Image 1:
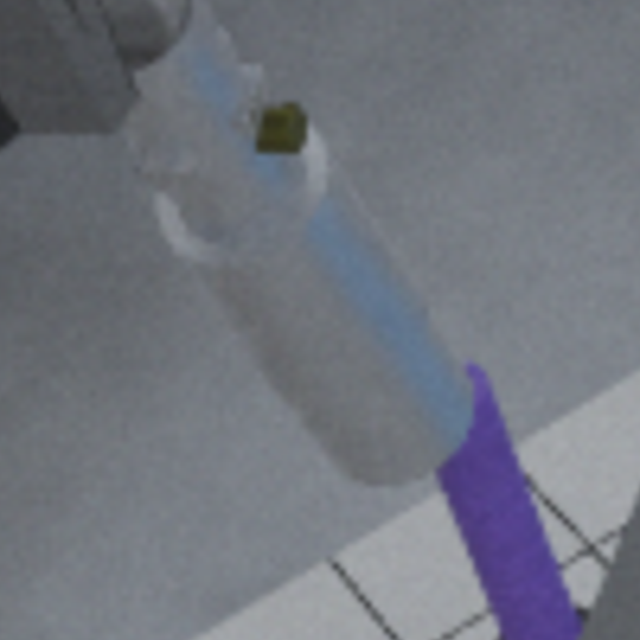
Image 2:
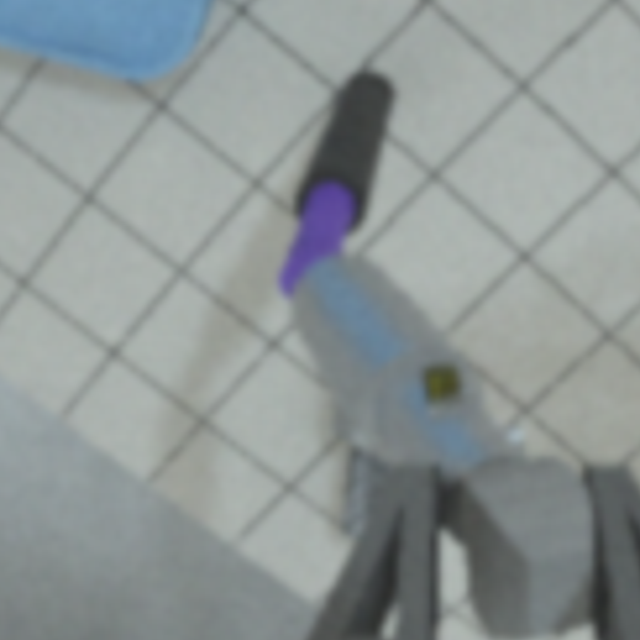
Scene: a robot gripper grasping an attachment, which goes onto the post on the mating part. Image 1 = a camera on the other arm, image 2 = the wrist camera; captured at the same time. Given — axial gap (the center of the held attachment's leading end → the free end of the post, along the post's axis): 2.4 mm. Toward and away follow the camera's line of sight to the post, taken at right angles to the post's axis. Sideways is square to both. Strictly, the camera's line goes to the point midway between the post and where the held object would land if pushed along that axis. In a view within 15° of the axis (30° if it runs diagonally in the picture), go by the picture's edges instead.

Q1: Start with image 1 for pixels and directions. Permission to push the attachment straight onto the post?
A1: No. Swing the attachment's back end 7° right and 17° away from the camera, pivoting on its leading end. Move the attachment 0.0051 m right and 0.0030 m away from the camera. Then push it straight on.

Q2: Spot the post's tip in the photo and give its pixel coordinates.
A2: (447, 390)

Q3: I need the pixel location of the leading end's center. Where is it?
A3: (396, 412)

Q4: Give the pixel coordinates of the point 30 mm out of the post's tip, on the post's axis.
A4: (352, 141)

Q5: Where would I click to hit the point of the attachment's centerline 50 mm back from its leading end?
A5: (197, 119)

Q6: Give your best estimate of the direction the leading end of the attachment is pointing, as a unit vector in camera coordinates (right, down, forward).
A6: [0.16, 0.52, 0.84]

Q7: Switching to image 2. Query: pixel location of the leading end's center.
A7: (342, 304)

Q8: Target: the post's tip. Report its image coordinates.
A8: (305, 281)

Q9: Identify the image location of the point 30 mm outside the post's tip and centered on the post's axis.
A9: (277, 370)

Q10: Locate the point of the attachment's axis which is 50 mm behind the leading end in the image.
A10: (449, 445)

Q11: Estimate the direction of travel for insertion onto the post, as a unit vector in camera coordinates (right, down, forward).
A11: [0.00, -0.56, 0.83]

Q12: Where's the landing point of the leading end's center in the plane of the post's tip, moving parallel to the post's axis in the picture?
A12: (343, 298)

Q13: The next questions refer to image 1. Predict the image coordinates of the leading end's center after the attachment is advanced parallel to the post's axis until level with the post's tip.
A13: (404, 431)

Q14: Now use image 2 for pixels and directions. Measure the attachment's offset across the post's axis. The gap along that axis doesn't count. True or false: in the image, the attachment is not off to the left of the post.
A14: True
